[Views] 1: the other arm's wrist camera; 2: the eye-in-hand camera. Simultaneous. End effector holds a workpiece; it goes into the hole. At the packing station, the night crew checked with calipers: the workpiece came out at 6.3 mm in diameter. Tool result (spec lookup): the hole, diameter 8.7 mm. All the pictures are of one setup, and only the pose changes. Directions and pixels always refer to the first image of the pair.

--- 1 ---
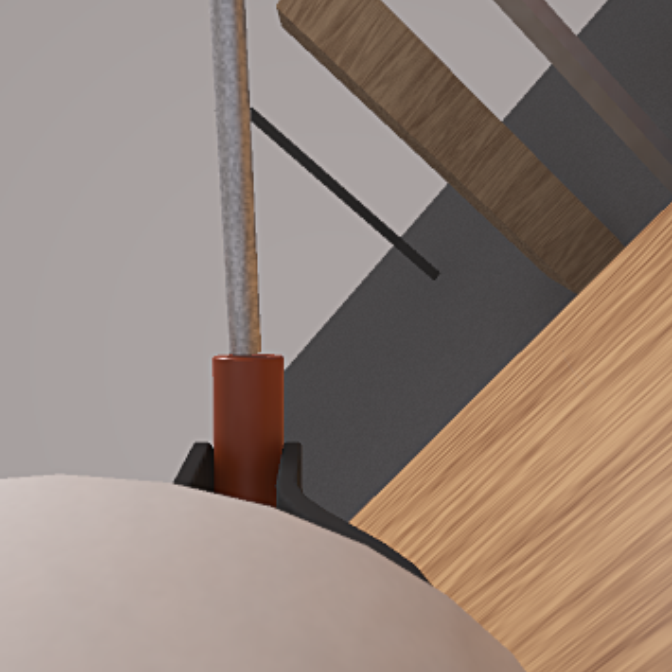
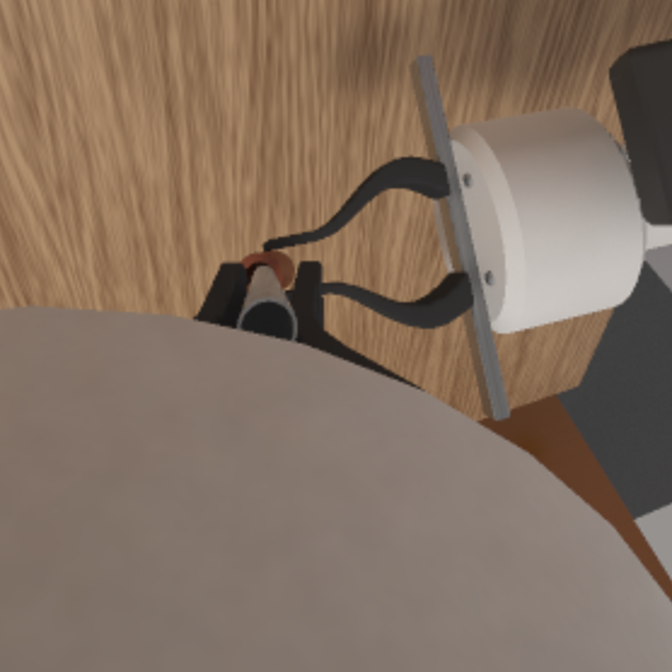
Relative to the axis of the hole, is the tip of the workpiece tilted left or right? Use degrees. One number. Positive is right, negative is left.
2
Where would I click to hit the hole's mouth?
(248, 355)
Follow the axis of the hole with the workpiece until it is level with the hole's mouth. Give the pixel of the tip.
(245, 356)
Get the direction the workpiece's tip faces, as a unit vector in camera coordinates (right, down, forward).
[0.02, 0.98, 0.22]

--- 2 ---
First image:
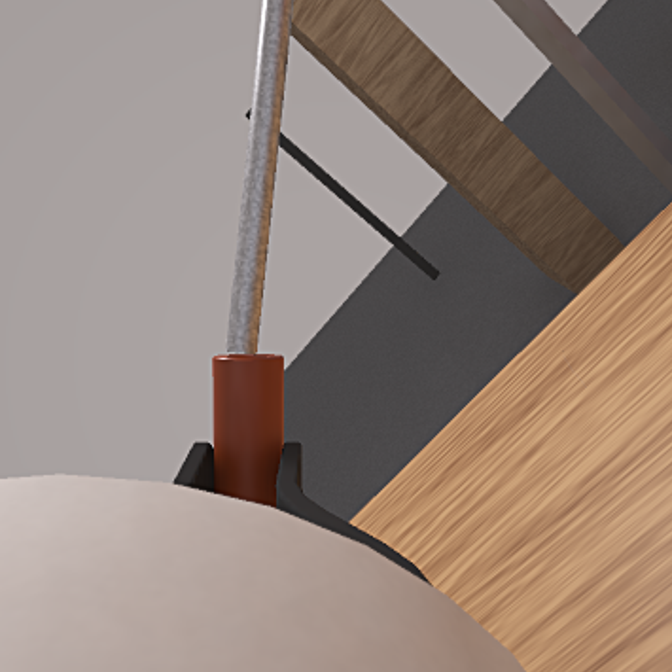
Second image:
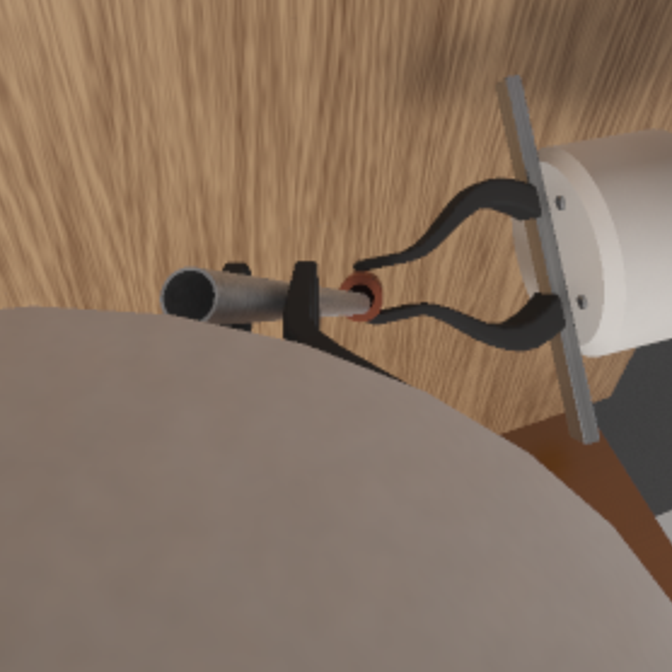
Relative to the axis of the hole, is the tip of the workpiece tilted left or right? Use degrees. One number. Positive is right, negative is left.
-7
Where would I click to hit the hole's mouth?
(248, 355)
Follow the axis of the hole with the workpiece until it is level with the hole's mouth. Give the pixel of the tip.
(241, 355)
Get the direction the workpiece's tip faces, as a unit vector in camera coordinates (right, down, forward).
[-0.10, 0.99, -0.01]

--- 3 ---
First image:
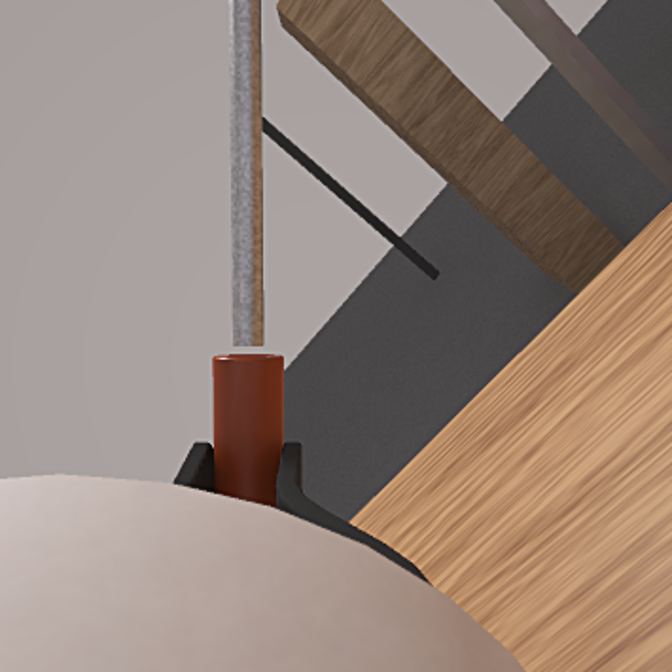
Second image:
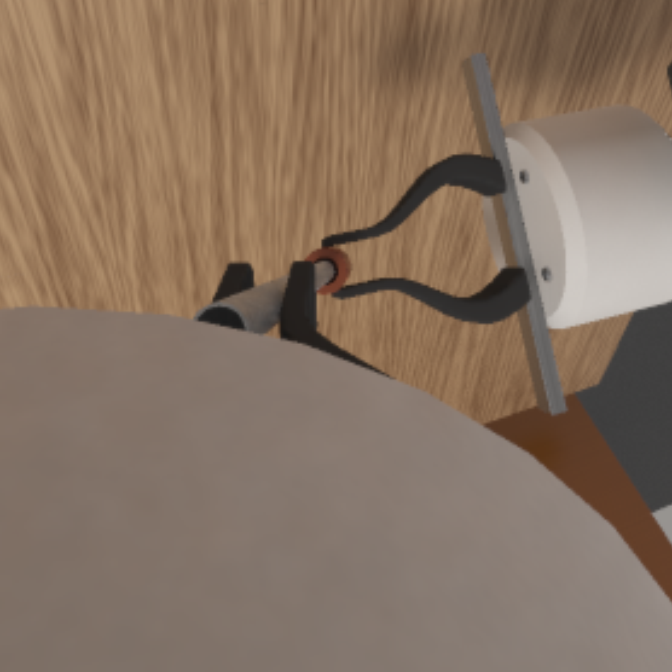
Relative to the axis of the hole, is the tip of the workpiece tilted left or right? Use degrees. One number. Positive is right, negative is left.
0
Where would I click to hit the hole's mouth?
(248, 355)
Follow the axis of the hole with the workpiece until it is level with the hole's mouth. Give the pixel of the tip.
(248, 355)
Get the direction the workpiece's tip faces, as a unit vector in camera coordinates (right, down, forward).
[0.00, 1.00, 0.07]
